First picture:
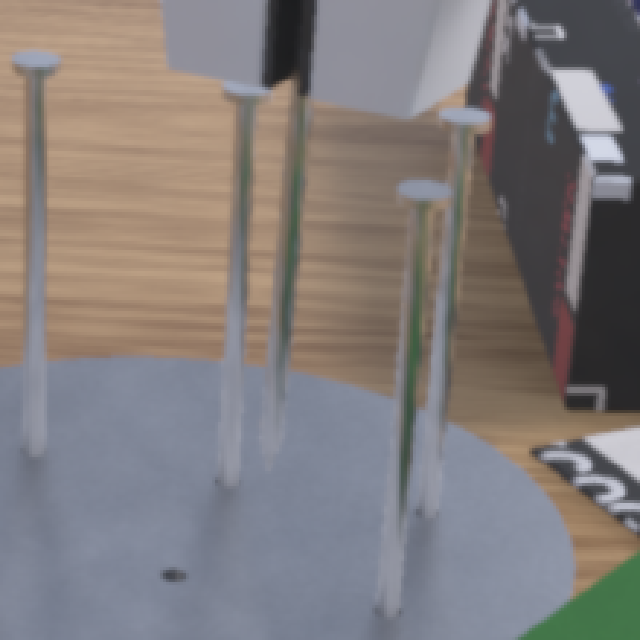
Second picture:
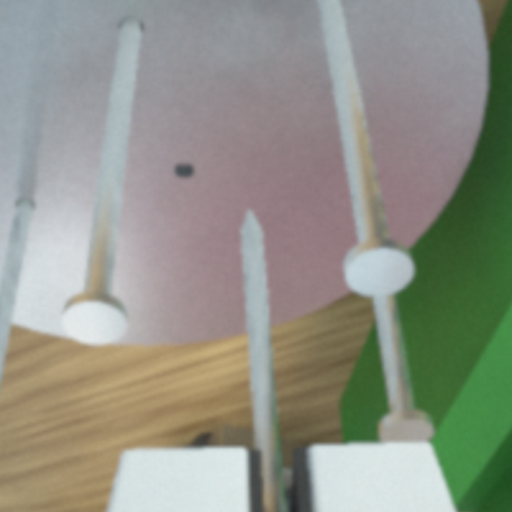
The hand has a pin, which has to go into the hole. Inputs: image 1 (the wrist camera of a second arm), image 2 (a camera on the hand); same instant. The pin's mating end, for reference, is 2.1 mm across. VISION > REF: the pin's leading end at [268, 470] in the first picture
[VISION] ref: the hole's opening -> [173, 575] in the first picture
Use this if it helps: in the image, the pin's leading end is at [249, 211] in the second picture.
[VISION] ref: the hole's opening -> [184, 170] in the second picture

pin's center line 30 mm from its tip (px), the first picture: [296, 155]
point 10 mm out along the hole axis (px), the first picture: [177, 480]
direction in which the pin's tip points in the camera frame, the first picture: [-0.09, 0.87, 0.49]
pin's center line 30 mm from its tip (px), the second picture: [267, 446]
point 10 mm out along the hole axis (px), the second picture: [182, 228]
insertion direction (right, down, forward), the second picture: [-0.03, -0.78, 0.62]
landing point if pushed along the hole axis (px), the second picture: [246, 144]
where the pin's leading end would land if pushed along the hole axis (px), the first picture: [261, 579]
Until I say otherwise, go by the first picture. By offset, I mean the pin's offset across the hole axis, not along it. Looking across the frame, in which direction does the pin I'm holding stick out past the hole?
To the right.
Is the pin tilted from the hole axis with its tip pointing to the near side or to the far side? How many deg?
near side, 1°
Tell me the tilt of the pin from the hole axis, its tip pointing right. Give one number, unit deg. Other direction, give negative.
-2
